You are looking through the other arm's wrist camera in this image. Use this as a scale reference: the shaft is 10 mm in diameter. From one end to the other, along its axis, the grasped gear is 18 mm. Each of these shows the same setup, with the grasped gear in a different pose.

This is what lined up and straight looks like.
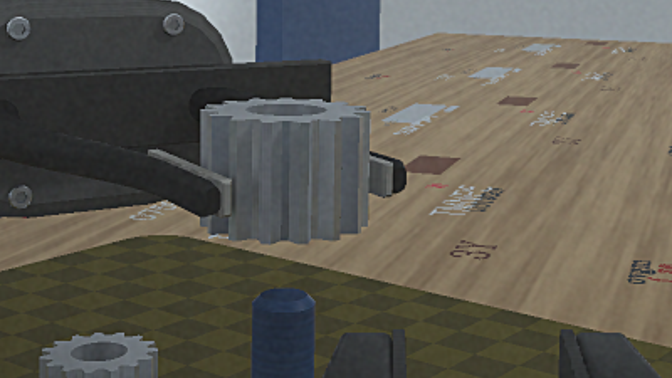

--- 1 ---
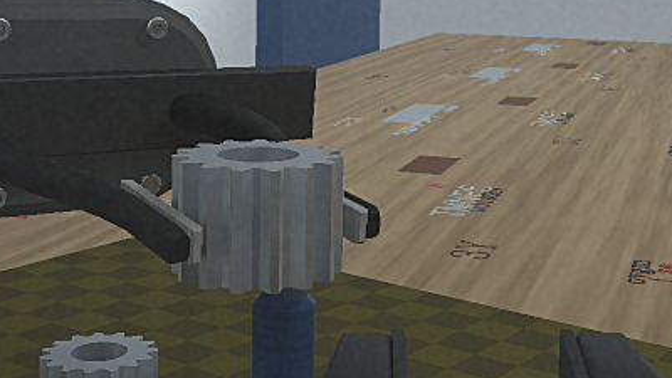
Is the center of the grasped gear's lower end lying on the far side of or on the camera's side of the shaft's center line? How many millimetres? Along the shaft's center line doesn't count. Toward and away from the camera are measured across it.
camera's side, 2.4 mm
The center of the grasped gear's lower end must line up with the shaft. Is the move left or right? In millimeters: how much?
right, 4.2 mm

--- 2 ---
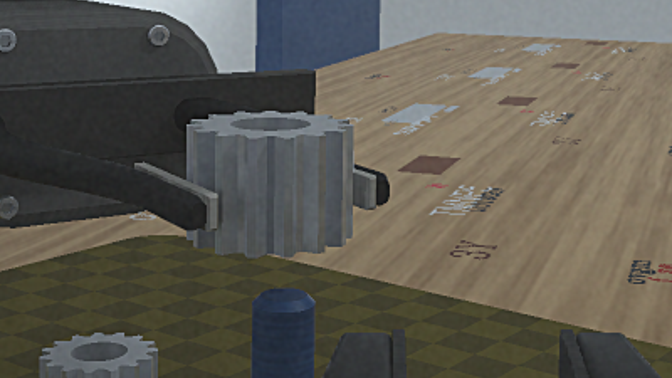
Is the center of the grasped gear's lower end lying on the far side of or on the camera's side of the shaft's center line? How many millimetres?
far side, 2.8 mm
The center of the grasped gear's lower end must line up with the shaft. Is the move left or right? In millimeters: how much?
right, 2.3 mm
